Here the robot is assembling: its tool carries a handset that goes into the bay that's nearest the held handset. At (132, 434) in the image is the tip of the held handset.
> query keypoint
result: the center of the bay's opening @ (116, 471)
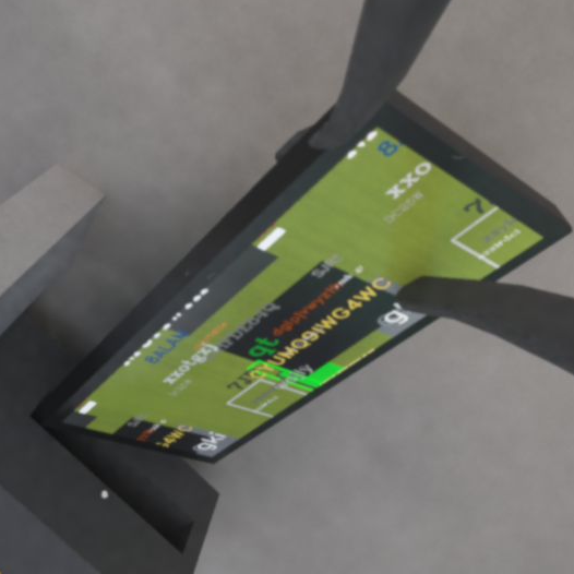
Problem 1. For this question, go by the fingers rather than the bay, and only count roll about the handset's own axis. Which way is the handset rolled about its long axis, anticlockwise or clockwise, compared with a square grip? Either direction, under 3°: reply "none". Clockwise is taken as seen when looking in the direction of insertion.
Anticlockwise
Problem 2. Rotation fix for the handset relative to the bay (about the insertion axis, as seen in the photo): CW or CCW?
CW
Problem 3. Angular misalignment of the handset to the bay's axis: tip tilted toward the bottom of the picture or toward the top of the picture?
Down
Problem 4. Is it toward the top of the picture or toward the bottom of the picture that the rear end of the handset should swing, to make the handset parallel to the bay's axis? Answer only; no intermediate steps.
Down
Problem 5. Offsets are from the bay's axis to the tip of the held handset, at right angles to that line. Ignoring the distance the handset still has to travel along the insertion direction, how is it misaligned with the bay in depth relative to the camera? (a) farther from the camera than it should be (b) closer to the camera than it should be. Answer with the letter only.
a
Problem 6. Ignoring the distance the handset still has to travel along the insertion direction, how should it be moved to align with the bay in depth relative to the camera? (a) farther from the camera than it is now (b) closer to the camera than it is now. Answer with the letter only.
b
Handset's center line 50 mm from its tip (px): (232, 356)
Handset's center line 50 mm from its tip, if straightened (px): (245, 368)
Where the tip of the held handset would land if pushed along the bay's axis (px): (112, 447)
